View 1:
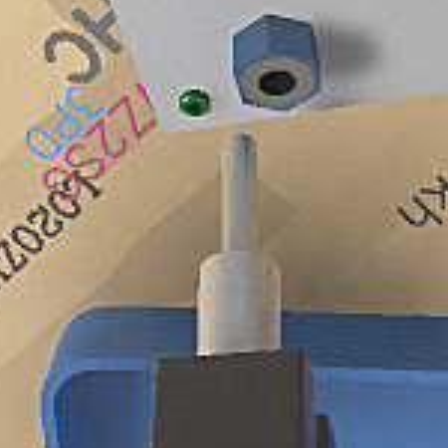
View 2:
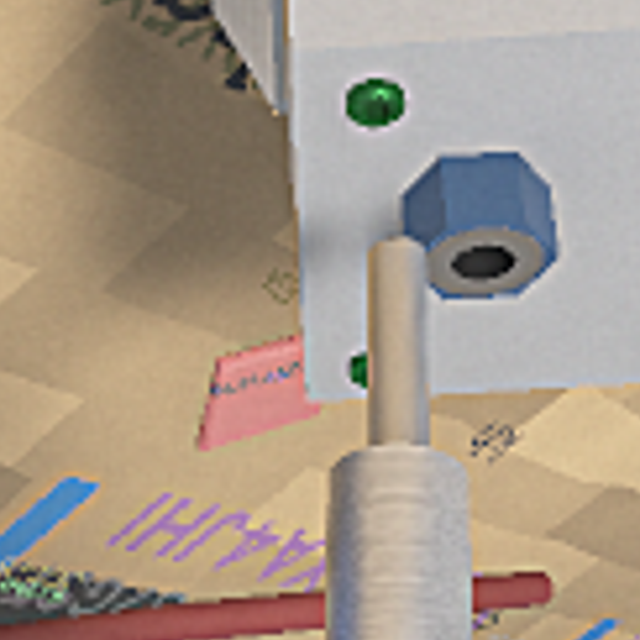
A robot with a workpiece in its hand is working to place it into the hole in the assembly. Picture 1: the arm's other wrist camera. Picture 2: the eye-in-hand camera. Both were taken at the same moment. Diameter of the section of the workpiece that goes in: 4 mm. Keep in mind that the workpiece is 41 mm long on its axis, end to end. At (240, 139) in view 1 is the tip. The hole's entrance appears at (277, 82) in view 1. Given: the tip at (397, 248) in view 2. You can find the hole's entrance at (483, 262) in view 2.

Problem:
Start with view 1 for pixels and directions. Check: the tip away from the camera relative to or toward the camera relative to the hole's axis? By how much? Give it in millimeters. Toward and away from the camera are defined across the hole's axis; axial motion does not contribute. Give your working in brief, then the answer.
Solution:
View 1: tip at (240, 139), hole at (277, 82)
View 2: tip at (397, 248), hole at (483, 262)
Let g be the gap along the axis, d the offset away from view 1's camera, and s the offset to the right in view 1
s ≈ -4.5 mm
In view 1 it looks 6.5 mm out along the axis: 0.74 g + 0.68 d + 0.01 s = 6.5
In view 2 it looks -5.6 mm across the axis (right is positive): -0.96 d - 0.3 s = -5.6
Solving: g = 2.2 mm, d = 7.2 mm
So: away, 7.2 mm
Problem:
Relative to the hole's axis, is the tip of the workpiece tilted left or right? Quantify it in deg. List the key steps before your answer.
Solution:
Tip at (240, 139)
20 mm back along its center line: (239, 286)
If it were straight, that would be at (241, 278)
The difference has a component of 2.5 px left
At about 9.11 px/mm, that's 2.5 / 9.11 = 0.3 mm
Its tail end leans asin(0.3 / 20) = 1° that way, so its tip points right
So: right, 1°
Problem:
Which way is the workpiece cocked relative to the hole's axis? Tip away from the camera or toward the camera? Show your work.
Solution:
If it were straight, the workpiece would be seen about 50° from end-on
It's seen about 54° from end-on
Its tail end leans 54 - 50 = 4° away from the camera, so its tip points toward the camera
So: toward
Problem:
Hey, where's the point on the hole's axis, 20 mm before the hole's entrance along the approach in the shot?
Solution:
(282, 222)
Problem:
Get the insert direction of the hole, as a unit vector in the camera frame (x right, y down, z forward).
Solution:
[0.05, -0.79, 0.62]
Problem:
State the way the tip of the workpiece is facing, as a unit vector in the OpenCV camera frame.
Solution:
[0.06, -0.83, 0.55]
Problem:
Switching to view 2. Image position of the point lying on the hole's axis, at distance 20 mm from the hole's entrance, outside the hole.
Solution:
(513, 516)
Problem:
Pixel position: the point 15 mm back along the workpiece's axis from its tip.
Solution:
(397, 439)
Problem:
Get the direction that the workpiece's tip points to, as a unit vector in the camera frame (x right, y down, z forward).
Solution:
[0.06, -0.83, 0.55]
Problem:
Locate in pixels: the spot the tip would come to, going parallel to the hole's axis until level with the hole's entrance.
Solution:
(394, 220)
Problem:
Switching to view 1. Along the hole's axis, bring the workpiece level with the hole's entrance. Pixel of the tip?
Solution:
(239, 124)
